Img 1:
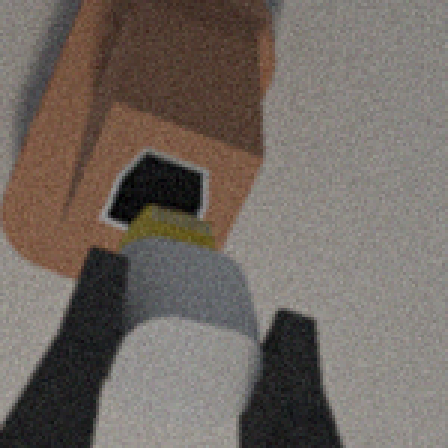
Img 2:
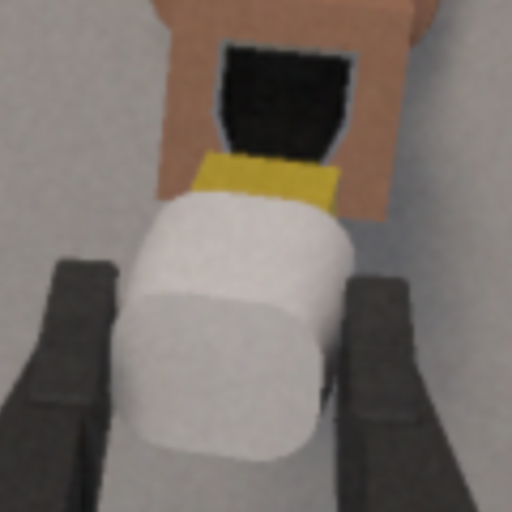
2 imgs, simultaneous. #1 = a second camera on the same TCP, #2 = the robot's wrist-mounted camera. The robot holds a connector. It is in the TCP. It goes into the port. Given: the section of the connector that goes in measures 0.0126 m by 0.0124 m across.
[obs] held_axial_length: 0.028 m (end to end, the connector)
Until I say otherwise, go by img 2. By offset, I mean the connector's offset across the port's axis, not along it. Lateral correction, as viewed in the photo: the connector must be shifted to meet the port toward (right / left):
Right
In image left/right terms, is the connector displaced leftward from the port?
Yes
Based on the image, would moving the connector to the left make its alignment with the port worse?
Yes
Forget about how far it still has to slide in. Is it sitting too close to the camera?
No
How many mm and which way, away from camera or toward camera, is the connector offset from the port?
2 mm away from the camera.
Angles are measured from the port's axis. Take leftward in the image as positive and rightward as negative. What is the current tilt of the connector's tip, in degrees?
-8°
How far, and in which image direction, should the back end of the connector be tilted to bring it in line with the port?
8° to the right
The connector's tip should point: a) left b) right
a
